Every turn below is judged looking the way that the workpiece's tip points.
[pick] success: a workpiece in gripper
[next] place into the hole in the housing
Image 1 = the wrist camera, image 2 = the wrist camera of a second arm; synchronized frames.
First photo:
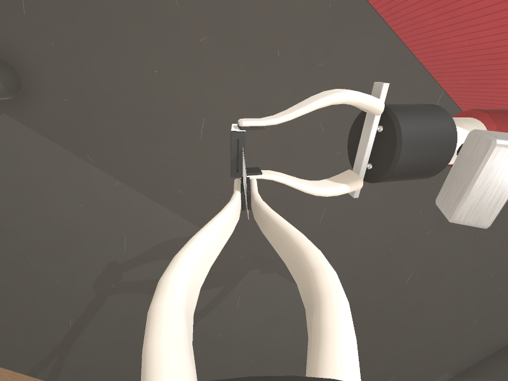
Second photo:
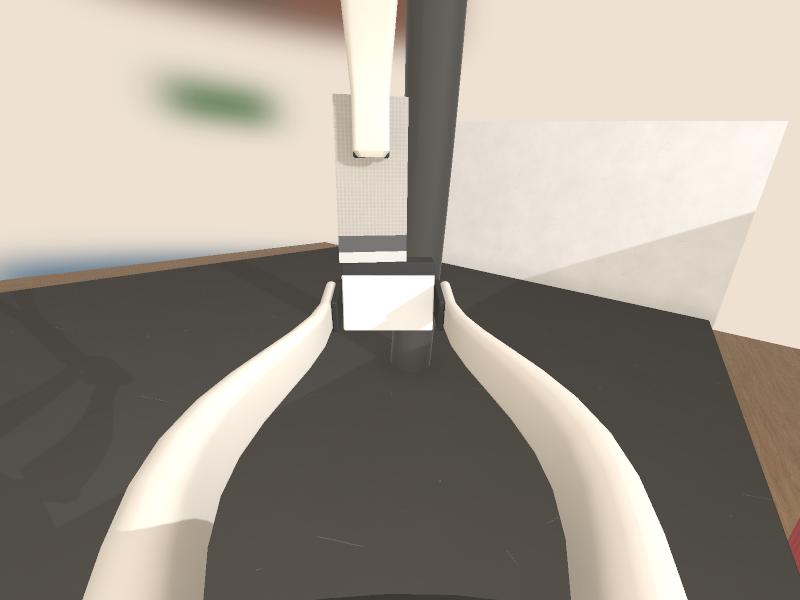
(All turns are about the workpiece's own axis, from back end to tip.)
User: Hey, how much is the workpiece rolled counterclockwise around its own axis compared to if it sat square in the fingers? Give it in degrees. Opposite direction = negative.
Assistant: +5

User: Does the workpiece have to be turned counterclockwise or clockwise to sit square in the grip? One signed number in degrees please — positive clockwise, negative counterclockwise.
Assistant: +5
